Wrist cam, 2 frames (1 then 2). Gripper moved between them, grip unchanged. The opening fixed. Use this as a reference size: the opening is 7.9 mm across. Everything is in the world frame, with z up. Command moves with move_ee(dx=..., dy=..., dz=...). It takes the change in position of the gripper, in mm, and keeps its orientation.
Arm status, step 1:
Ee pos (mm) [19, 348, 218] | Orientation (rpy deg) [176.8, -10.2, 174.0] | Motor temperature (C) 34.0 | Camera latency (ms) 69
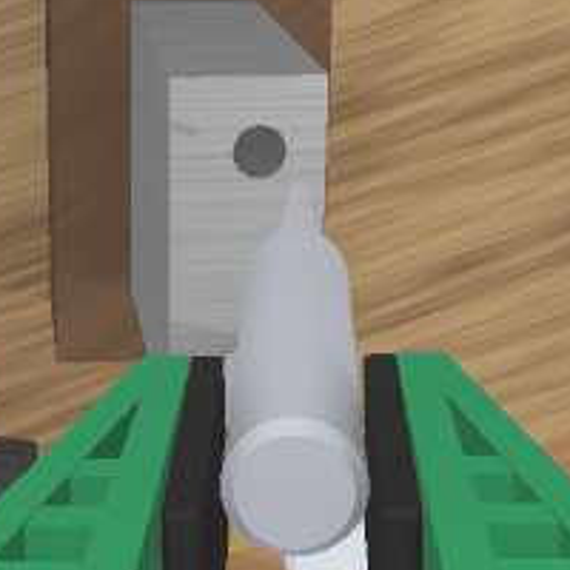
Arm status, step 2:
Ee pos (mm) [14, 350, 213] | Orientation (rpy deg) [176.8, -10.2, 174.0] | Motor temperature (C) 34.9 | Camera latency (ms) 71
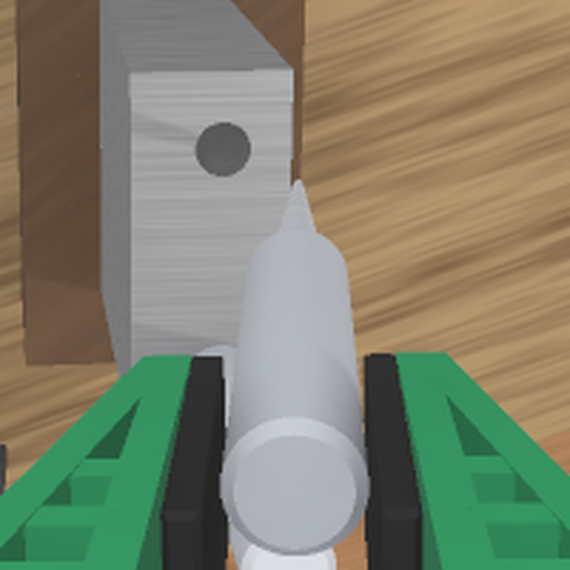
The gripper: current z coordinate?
213
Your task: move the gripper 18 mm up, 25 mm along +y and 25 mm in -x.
move_ee(dx=-25, dy=25, dz=18)
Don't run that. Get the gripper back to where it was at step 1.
move_ee(dx=5, dy=-2, dz=5)
